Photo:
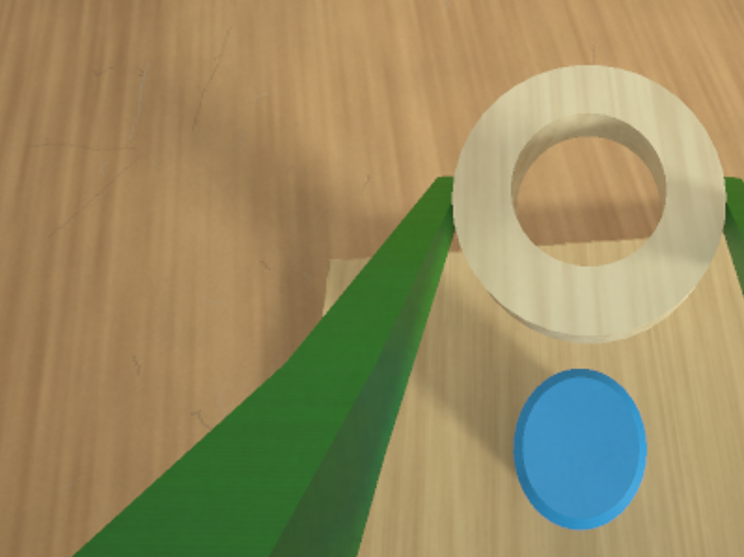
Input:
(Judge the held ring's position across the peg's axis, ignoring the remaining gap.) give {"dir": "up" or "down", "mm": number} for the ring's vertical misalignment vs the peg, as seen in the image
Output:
{"dir": "up", "mm": 33.8}

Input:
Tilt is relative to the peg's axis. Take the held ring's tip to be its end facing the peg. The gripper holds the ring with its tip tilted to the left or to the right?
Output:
The tip is tilted to the right.

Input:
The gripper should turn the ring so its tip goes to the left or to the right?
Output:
So the tip goes to the left.

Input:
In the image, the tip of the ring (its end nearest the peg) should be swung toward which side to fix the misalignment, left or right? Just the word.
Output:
left
